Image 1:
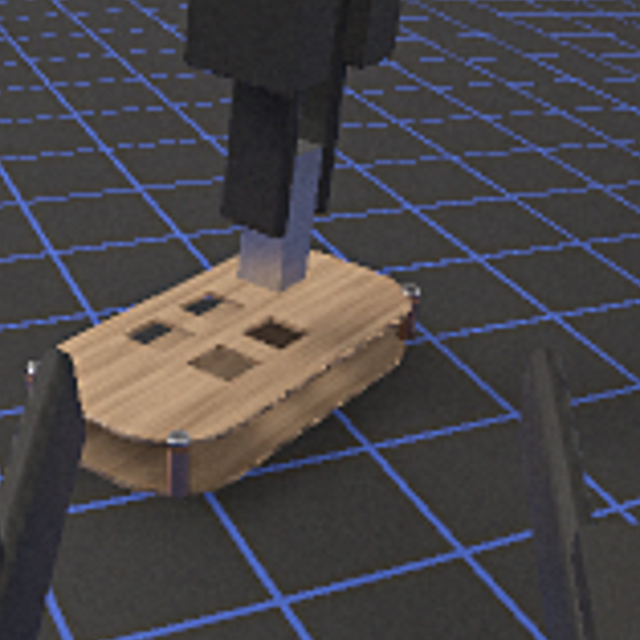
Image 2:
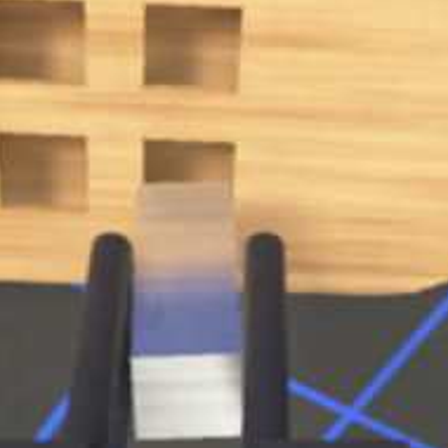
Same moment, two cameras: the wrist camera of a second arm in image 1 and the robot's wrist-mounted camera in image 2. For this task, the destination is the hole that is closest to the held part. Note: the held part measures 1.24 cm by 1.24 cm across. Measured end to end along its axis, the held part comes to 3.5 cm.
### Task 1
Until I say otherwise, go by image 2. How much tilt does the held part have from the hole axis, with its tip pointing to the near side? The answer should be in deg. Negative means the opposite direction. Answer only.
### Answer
1
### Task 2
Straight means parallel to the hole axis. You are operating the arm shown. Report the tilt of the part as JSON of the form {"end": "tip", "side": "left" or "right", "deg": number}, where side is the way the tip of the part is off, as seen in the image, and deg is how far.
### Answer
{"end": "tip", "side": "left", "deg": 3}
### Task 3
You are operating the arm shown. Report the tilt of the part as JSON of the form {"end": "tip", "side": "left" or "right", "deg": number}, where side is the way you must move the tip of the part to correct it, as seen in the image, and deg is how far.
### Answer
{"end": "tip", "side": "right", "deg": 3}
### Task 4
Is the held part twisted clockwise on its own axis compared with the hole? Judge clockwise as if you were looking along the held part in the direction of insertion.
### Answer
no
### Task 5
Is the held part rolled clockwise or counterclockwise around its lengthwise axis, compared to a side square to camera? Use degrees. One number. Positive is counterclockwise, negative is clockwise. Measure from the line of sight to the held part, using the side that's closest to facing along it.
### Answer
1
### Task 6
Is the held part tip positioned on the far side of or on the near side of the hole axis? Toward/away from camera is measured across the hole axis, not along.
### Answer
near side
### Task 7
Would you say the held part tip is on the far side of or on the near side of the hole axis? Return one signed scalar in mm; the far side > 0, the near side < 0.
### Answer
-2
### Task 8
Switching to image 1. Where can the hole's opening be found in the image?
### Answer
(275, 332)
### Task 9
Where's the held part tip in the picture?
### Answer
(271, 278)
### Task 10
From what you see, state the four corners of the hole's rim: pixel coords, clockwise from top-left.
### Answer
(239, 332), (270, 315), (311, 331), (281, 350)
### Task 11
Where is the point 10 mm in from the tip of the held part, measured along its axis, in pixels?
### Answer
(275, 240)
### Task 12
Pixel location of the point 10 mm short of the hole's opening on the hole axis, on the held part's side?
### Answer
(278, 296)
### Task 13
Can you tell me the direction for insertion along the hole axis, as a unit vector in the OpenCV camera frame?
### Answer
[-0.09, 0.88, 0.47]
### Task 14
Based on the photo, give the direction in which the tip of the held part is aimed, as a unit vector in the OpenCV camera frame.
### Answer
[-0.14, 0.89, 0.44]
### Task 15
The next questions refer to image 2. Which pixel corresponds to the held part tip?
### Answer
(185, 221)
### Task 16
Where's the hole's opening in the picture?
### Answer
(188, 179)
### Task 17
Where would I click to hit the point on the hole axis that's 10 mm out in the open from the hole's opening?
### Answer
(185, 218)
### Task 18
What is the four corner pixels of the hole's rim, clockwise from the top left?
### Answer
(142, 138), (236, 142), (232, 219), (142, 215)
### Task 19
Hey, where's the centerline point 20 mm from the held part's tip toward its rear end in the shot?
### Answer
(187, 315)
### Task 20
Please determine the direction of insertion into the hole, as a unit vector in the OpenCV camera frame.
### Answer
[0.00, -0.55, 0.83]
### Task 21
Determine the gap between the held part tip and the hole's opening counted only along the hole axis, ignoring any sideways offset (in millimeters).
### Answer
14
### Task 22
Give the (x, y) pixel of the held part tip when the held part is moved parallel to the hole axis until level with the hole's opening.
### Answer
(189, 165)
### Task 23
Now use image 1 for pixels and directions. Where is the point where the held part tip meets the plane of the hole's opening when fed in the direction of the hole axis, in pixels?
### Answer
(268, 329)
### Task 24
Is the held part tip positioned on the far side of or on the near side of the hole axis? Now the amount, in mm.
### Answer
1 mm to the far side
